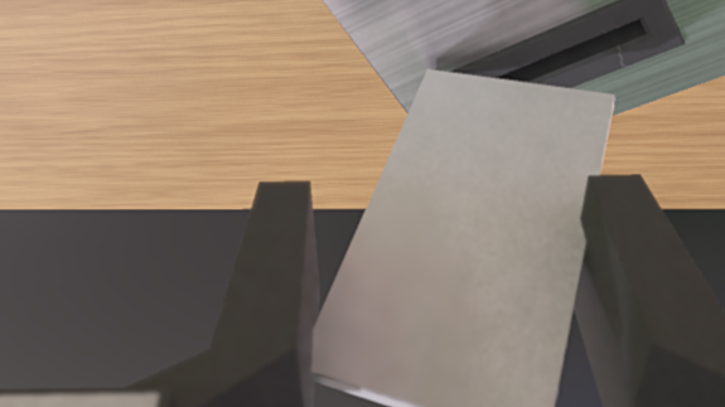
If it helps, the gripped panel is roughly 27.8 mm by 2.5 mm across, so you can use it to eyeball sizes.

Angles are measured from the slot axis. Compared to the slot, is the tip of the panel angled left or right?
Right.

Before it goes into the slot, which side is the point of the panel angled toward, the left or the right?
It's angled toward the right.

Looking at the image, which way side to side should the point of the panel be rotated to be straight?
Left

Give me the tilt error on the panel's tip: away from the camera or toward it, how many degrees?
Toward the camera, 6°

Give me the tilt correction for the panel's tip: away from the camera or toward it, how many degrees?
Away from the camera, 6°

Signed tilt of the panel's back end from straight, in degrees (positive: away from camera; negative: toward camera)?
+6°

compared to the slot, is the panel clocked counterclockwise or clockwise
clockwise

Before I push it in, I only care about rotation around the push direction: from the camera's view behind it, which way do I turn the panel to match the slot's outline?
Counterclockwise

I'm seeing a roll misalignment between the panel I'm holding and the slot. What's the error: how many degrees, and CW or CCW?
25° CW

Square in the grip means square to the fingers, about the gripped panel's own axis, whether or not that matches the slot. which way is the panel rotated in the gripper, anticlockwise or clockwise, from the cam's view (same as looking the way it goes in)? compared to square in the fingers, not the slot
anticlockwise

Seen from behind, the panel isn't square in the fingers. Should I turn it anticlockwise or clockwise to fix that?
clockwise

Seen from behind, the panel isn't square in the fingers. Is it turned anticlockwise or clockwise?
anticlockwise

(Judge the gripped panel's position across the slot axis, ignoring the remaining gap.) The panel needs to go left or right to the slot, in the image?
Right

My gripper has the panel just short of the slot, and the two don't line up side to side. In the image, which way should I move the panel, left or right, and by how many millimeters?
Right, 5.5 mm
